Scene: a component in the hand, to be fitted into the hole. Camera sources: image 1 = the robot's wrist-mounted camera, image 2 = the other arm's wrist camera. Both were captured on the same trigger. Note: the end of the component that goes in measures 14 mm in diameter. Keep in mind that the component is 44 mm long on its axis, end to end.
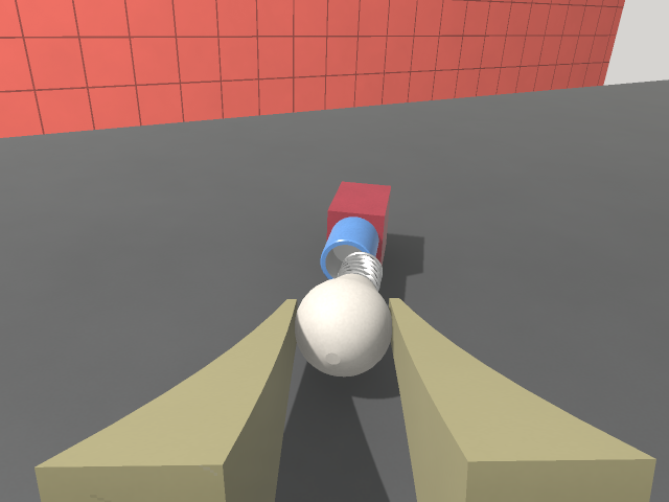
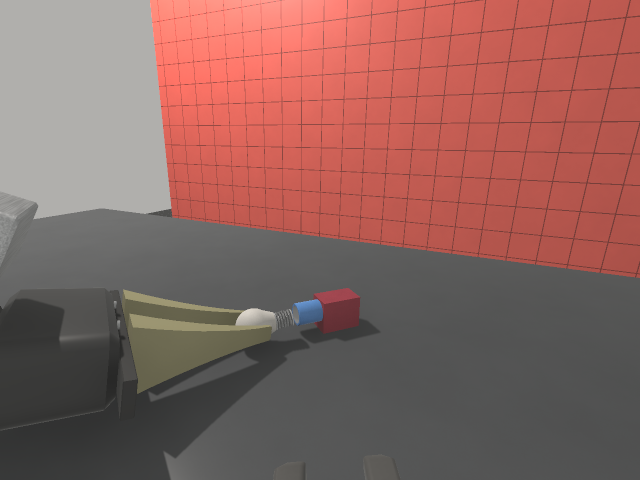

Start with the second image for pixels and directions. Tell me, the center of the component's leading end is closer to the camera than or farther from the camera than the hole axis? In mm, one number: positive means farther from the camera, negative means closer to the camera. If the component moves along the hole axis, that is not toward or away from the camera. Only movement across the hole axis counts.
-6.2
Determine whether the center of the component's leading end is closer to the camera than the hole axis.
Yes
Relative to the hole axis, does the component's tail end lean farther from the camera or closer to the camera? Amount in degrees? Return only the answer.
4.6° farther
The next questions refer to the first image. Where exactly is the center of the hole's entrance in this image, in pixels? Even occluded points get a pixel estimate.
(346,264)
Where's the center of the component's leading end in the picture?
(362,269)
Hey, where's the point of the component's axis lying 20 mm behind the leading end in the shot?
(350,304)
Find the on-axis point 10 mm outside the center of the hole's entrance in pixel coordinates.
(342,278)
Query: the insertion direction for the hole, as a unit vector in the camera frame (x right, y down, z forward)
[0.15, -0.43, 0.89]
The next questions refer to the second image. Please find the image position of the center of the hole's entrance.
(295,314)
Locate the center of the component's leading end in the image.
(291,317)
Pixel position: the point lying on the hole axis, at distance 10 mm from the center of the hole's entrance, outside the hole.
(284,316)
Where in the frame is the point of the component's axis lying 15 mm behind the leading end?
(273,321)
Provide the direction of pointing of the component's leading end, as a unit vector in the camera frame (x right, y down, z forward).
[0.93, -0.16, 0.33]
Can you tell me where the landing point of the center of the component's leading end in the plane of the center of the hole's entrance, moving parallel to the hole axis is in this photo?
(298,315)
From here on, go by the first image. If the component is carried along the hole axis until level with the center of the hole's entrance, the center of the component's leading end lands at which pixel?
(364,260)
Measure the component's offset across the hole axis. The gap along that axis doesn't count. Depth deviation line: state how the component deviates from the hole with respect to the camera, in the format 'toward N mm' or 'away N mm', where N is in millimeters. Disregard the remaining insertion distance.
toward 3.1 mm
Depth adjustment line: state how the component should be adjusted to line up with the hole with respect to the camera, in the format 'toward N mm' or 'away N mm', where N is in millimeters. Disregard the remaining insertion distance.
away 3.1 mm
